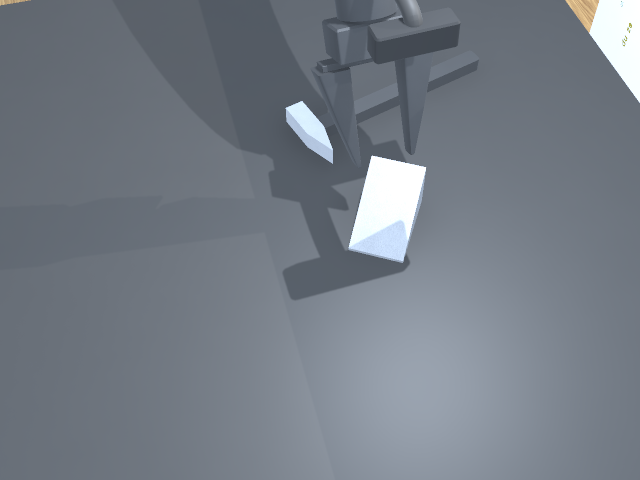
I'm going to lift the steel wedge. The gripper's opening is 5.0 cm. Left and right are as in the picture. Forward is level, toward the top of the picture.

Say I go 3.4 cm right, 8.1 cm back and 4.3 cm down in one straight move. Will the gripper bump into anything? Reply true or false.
true
